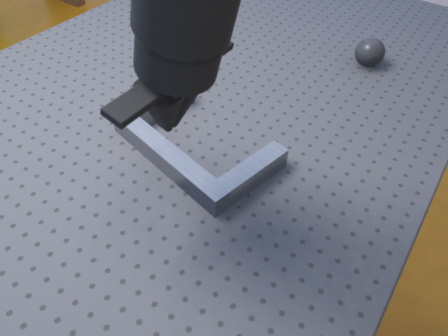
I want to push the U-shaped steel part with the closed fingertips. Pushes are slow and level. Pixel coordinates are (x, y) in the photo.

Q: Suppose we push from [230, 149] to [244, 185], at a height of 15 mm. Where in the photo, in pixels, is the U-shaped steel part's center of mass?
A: [185, 146]

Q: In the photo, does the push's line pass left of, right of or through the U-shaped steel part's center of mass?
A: Right of it

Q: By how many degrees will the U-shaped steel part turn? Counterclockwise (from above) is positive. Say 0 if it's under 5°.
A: -9
